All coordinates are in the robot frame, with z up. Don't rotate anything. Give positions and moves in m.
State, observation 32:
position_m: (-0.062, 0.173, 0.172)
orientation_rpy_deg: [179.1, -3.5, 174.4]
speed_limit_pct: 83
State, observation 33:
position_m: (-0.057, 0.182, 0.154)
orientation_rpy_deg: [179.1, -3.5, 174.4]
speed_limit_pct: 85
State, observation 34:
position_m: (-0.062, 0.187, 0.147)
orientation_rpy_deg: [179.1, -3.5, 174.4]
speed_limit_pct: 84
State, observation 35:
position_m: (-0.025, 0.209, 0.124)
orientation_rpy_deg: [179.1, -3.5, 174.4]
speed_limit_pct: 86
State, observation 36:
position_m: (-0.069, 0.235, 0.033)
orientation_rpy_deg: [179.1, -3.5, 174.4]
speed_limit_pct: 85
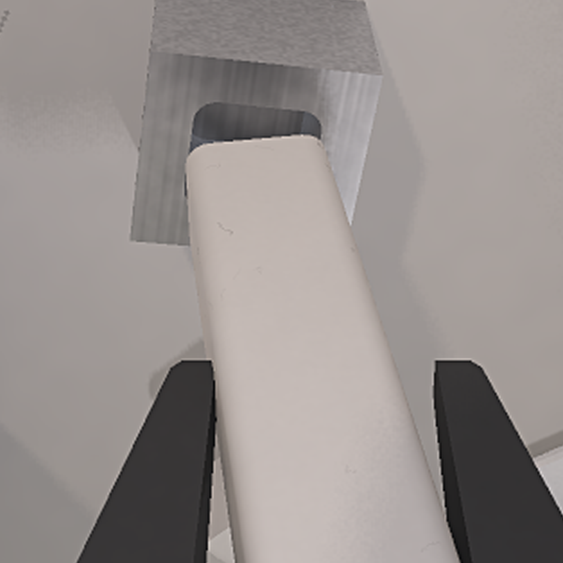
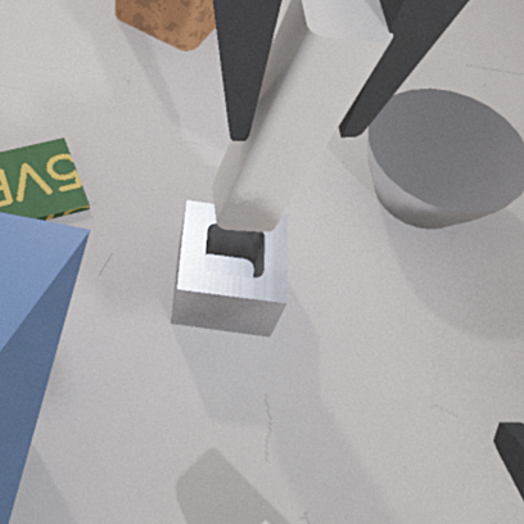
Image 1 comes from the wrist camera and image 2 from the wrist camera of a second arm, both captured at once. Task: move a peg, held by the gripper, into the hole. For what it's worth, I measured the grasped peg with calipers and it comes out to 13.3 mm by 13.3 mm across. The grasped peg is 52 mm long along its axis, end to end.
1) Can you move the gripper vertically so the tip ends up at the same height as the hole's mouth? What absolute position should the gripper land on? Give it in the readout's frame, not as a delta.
(-0.069, 0.235, 0.021)

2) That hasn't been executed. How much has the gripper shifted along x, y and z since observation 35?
(-0.044, 0.026, -0.091)
